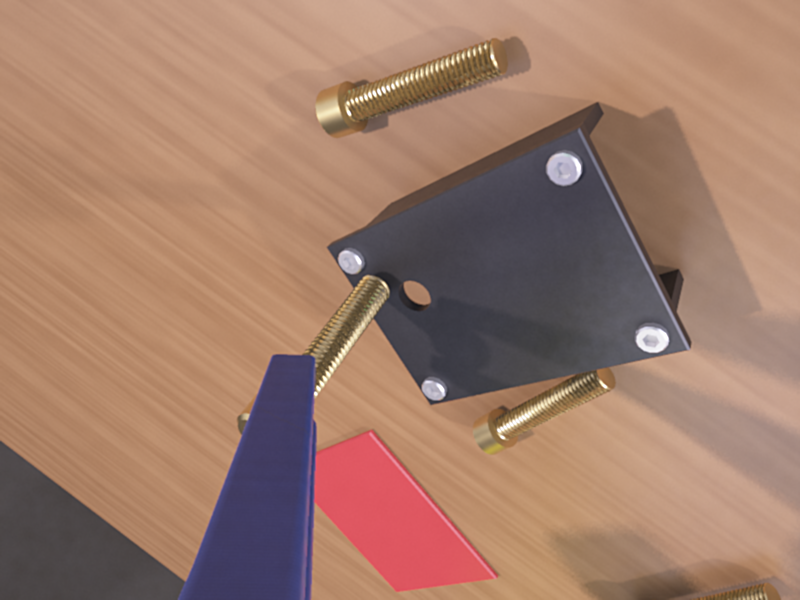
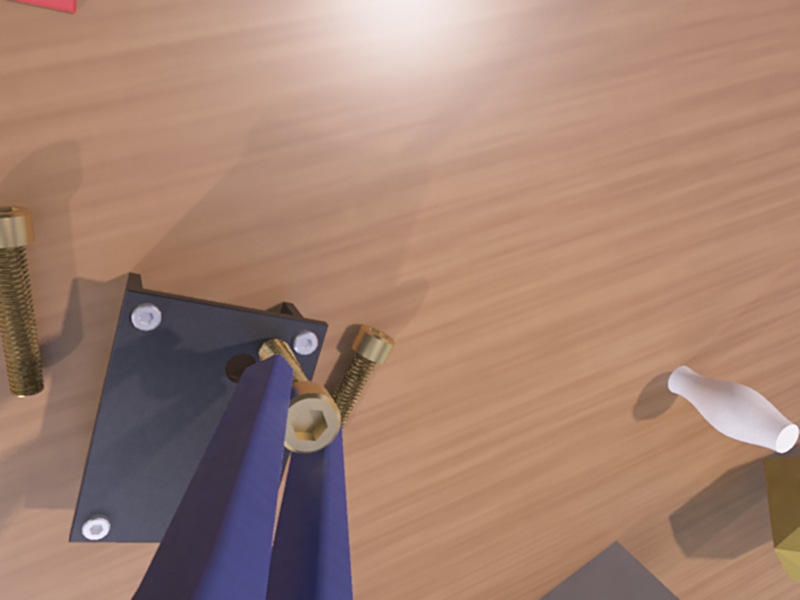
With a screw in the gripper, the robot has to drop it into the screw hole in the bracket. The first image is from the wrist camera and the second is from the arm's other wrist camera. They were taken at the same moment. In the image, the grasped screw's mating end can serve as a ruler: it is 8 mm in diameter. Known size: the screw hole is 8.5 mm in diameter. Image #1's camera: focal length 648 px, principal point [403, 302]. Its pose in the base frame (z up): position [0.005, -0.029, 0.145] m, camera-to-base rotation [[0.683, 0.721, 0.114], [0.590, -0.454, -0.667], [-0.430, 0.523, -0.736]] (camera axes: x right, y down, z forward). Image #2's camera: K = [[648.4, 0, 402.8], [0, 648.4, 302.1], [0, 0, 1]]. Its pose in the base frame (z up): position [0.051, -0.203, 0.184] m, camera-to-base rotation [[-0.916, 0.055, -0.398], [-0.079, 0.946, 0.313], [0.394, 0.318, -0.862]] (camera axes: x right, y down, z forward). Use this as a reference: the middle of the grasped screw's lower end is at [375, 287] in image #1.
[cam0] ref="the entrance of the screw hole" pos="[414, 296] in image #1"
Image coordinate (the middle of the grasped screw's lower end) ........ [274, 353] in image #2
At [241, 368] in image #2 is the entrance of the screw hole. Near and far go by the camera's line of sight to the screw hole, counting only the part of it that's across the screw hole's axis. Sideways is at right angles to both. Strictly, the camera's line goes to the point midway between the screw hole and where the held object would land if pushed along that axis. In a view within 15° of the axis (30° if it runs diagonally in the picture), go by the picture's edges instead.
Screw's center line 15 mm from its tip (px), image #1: [344, 328]
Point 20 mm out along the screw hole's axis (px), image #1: [375, 343]
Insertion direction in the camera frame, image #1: [0.43, -0.52, 0.74]
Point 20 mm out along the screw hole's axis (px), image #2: [257, 403]
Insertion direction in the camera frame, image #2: [-0.39, -0.32, 0.86]
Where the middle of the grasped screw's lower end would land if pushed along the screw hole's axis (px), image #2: [272, 349]
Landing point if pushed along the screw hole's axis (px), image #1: [380, 282]

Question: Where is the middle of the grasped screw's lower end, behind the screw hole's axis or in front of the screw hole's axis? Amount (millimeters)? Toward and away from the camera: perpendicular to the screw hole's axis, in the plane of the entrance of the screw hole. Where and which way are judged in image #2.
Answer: 1 mm in front

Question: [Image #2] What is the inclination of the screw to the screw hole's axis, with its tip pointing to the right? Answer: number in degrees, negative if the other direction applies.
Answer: 1.6

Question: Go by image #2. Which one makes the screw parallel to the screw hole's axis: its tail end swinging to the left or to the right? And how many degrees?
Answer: 1.6 degrees right

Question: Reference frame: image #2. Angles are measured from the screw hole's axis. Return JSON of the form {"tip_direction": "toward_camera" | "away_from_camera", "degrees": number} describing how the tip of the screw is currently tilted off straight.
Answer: {"tip_direction": "away_from_camera", "degrees": 7.7}

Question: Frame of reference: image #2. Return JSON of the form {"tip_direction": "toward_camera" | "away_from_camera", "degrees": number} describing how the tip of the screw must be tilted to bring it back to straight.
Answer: {"tip_direction": "toward_camera", "degrees": 7.7}
